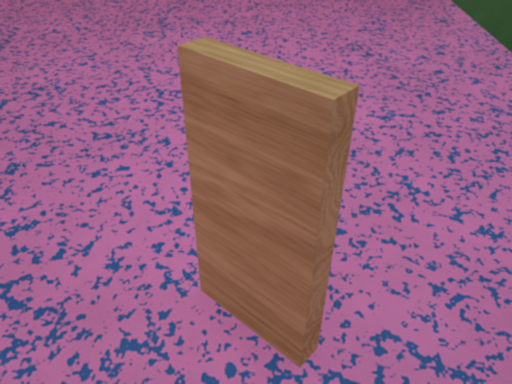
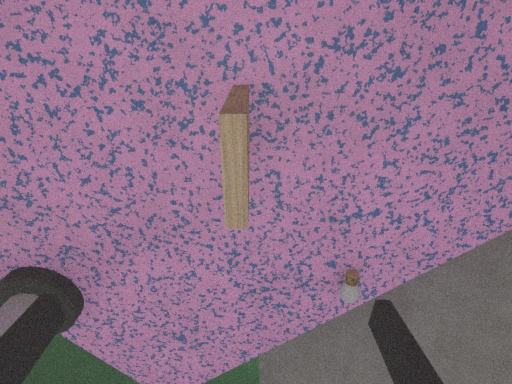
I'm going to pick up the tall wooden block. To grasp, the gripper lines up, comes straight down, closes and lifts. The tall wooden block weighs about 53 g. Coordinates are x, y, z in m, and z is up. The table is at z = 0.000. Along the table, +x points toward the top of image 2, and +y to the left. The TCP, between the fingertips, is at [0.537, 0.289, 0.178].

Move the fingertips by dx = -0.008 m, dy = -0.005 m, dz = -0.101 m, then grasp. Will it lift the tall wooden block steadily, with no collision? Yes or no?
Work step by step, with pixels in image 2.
Open fingertips: [163, 191] and [319, 195]
Their height above the table: 0.078 m
Way in: clear.
The fingers overlap it by 0.040 m from their tips.
Width at the pads: 0.012 m
Once gripped, the pads press on it head-on.
Weight: about 53 g
Center of mass: [239, 141], 0.028 m horizontally from the middle of where it's gripped
The pads can hold that.
Answer: Yes
